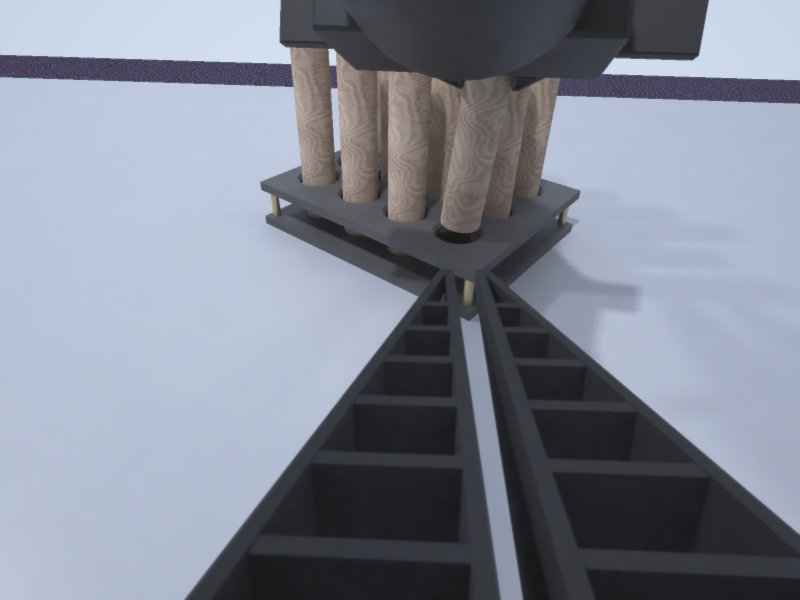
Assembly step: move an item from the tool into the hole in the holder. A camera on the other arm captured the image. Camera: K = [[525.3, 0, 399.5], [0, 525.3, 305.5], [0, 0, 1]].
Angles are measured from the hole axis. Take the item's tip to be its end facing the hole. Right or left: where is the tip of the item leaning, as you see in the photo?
left
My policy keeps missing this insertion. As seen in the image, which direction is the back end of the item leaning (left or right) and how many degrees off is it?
Right, 5 degrees
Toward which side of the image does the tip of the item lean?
Left
